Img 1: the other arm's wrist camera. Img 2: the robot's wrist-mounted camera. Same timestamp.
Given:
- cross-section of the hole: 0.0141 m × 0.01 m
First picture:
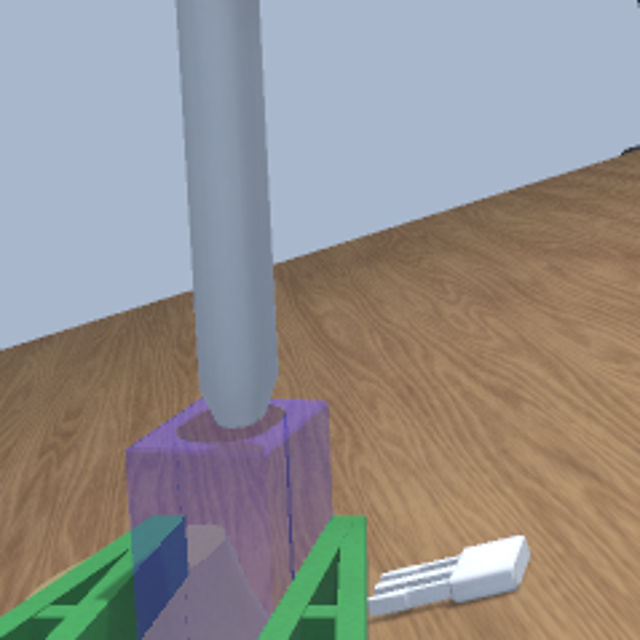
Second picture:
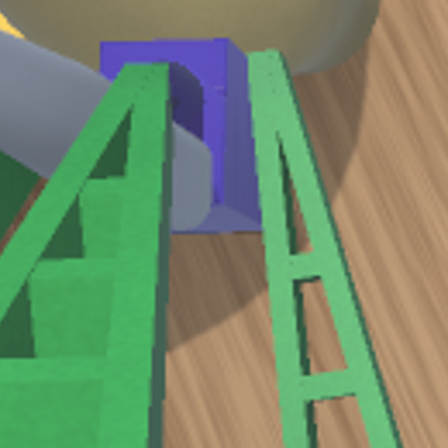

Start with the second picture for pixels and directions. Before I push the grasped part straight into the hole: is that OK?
Not yet. Shift the grasped part 4.7 mm left and 7.7 mm up in the image. Then guide it straight in.
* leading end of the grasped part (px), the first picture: (241, 418)
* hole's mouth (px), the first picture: (231, 422)
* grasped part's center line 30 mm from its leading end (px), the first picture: (225, 125)
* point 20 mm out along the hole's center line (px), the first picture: (222, 240)
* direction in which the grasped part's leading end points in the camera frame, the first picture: [0.00, 0.98, 0.18]
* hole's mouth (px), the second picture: (160, 121)
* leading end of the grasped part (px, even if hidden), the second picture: (191, 186)
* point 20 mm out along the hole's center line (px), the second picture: (119, 95)
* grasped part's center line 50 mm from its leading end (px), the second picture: (74, 126)
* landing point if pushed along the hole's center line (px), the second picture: (196, 189)
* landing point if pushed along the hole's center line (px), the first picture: (243, 447)
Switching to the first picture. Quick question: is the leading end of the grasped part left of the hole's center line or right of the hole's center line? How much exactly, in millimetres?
right, 1.0 mm
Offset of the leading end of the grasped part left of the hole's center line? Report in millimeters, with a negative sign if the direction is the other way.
-1.0
